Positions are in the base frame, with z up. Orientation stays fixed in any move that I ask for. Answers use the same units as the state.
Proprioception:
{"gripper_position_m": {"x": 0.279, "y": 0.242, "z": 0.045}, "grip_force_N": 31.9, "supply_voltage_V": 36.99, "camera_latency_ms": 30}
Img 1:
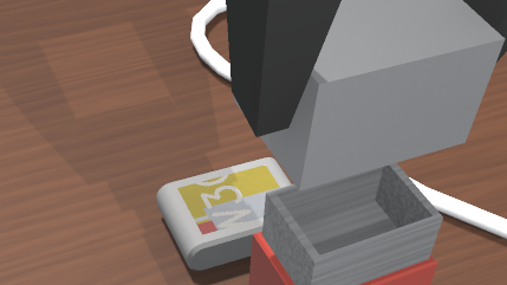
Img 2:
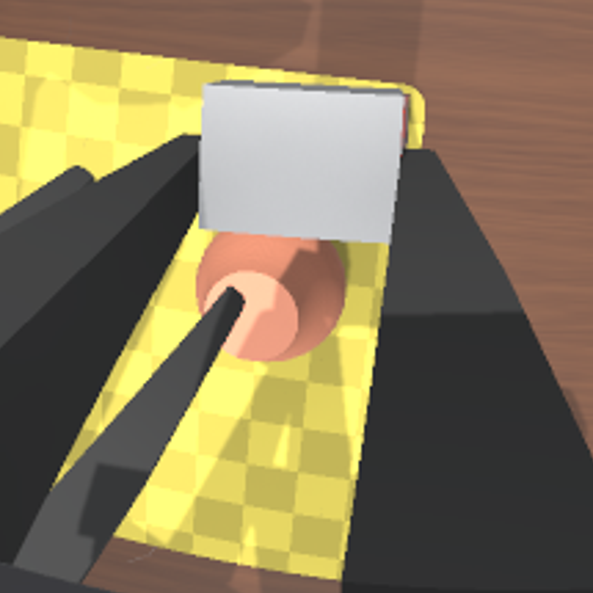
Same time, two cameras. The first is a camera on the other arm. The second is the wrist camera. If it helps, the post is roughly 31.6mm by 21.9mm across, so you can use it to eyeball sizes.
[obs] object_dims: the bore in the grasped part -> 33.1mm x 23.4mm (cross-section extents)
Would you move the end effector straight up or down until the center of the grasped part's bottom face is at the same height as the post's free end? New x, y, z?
{"x": 0.279, "y": 0.242, "z": 0.026}

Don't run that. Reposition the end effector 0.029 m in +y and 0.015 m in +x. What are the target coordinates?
{"x": 0.294, "y": 0.271, "z": 0.045}
